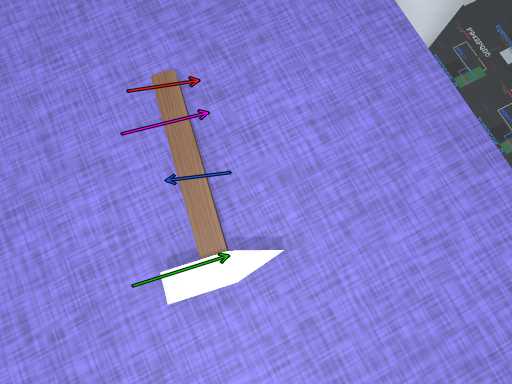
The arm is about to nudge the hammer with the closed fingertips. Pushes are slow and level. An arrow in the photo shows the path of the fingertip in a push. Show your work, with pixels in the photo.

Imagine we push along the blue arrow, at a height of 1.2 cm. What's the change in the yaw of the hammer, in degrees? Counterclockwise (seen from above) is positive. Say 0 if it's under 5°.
Center of mass: [212, 259]
Path: [230, 172] to [166, 180]
Looking along the push, its line passes 7.1 cm right of the center of mass.
Pushing on the right turns it counterclockwise.
Answer: 26
